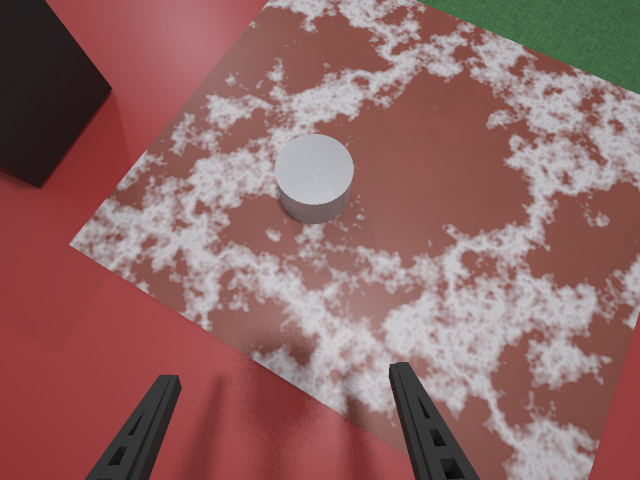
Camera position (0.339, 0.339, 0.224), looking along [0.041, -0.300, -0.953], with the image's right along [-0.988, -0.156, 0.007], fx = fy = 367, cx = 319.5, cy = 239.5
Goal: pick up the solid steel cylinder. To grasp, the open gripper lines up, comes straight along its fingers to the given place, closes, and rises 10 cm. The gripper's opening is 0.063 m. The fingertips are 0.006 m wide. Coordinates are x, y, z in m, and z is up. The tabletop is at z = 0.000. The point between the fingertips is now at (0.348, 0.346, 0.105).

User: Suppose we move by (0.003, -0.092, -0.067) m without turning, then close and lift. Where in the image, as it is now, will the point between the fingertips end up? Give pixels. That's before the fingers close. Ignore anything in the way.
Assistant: (320, 193)

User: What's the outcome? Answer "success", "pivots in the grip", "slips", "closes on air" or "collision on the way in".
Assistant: closes on air
